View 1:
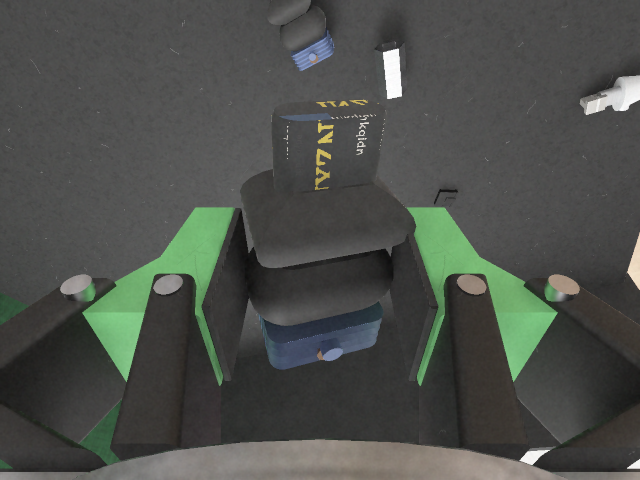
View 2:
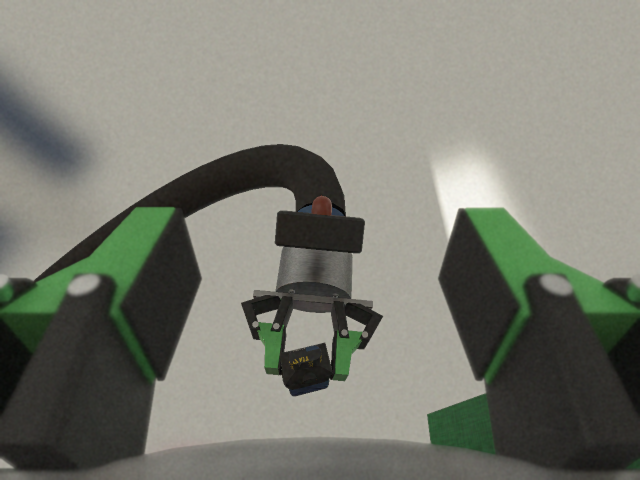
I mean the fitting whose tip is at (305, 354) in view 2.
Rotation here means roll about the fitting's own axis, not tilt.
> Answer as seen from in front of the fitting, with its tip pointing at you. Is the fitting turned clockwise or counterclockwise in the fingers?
Counterclockwise
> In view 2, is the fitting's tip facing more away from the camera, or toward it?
Toward
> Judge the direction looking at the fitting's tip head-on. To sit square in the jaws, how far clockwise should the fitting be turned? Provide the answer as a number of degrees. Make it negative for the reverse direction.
18
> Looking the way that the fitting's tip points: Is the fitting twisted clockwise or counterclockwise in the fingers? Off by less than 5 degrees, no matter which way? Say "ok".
Clockwise
